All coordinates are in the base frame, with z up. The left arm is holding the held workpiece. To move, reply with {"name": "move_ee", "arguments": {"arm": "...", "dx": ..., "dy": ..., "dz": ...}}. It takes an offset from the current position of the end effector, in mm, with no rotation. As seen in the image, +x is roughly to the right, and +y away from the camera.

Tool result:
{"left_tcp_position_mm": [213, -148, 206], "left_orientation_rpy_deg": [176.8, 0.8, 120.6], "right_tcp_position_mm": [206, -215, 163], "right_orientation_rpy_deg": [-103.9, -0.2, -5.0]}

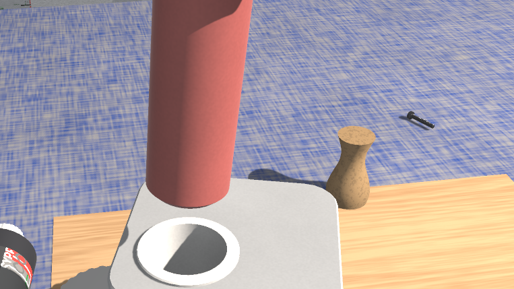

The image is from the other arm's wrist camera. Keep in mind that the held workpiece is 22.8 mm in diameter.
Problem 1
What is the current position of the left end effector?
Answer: [213, -148, 206]
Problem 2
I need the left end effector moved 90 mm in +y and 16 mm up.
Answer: {"name": "move_ee", "arguments": {"arm": "left", "dx": 0, "dy": 90, "dz": 16}}
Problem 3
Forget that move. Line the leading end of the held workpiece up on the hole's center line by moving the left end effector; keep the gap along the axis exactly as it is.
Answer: {"name": "move_ee", "arguments": {"arm": "left", "dx": 0, "dy": 0, "dz": 0}}
